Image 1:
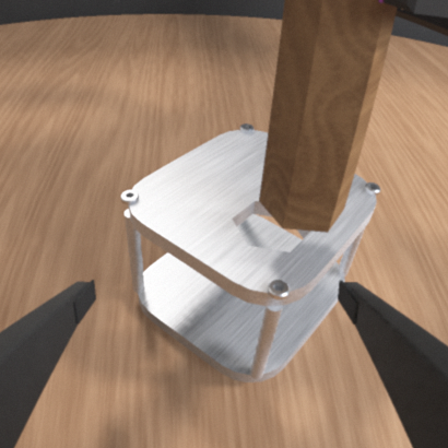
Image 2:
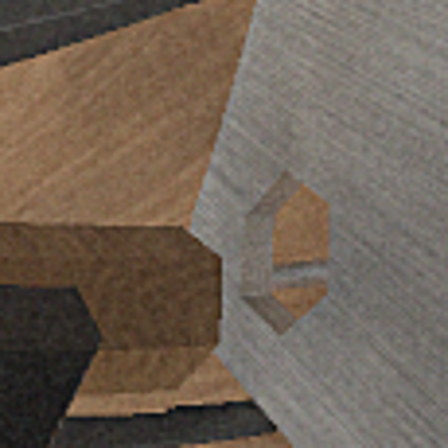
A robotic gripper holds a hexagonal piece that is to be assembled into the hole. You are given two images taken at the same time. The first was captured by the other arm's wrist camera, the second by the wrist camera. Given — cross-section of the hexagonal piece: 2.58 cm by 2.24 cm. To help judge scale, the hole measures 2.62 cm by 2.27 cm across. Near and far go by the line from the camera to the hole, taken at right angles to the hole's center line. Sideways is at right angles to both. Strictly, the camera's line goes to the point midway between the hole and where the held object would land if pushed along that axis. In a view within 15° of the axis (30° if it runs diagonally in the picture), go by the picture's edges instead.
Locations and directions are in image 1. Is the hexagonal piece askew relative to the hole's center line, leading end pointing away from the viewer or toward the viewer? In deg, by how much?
0°
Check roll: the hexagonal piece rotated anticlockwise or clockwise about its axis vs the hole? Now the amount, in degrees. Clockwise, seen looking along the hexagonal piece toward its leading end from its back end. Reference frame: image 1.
6° anticlockwise
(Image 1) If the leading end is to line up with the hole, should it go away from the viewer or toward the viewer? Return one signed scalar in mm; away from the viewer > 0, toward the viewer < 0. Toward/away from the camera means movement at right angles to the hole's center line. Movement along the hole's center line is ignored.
5.0
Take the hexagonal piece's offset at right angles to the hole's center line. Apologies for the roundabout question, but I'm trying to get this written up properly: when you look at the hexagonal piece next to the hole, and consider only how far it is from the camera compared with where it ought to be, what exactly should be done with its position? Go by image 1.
Move it farther from the camera
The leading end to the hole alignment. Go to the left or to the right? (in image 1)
left
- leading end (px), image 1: [301, 206]
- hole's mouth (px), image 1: [271, 224]
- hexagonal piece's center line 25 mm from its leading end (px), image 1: [317, 132]
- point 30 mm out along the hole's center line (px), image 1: [286, 145]
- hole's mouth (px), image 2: [283, 253]
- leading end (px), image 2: [182, 307]
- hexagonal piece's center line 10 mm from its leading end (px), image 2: [123, 309]
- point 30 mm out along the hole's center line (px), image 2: [107, 261]
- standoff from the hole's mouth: 13.8 mm
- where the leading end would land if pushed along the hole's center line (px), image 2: [259, 302]
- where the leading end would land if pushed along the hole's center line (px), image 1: [293, 240]
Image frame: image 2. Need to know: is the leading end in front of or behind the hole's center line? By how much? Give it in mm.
5.8 mm behind
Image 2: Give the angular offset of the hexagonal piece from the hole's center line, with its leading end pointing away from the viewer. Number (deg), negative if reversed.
0
